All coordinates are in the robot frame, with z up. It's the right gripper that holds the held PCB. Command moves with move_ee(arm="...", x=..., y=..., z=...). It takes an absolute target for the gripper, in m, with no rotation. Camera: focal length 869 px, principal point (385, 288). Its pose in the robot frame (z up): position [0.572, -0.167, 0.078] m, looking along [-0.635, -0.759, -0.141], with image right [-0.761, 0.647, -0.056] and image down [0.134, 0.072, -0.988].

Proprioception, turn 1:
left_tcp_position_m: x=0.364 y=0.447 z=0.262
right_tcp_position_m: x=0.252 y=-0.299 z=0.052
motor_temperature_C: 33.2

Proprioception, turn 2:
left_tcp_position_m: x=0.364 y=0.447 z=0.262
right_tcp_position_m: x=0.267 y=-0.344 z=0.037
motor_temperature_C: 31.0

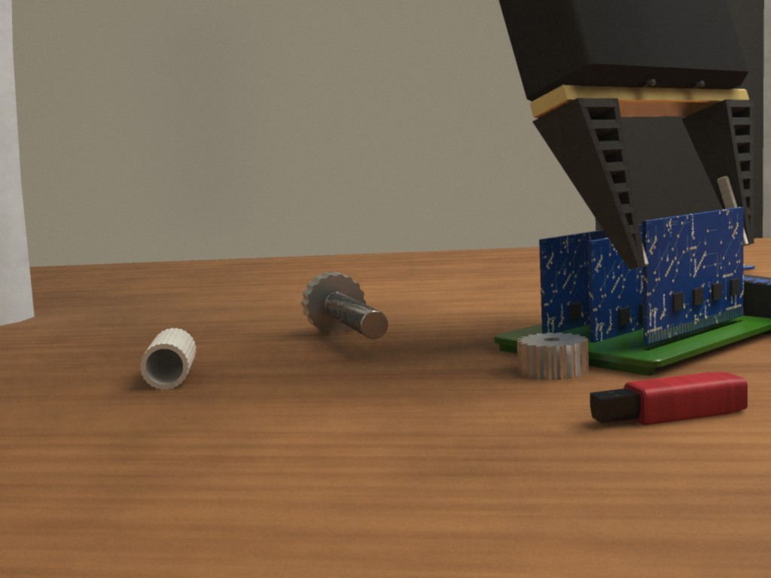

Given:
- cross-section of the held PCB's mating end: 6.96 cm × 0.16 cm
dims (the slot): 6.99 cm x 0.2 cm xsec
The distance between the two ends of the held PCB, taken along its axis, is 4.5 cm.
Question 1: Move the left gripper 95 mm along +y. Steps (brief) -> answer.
Now at x=0.364 y=0.447 z=0.262
Move by x=0.000 y=0.095 z=0.000
x: 0.364 + 0.000 = 0.364
y: 0.447 + 0.095 = 0.542
z: 0.262 + 0.000 = 0.262
Answer: move_ee(arm="left", x=0.364, y=0.542, z=0.262)
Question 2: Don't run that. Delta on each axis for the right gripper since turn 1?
x=0.015 y=-0.045 z=-0.015
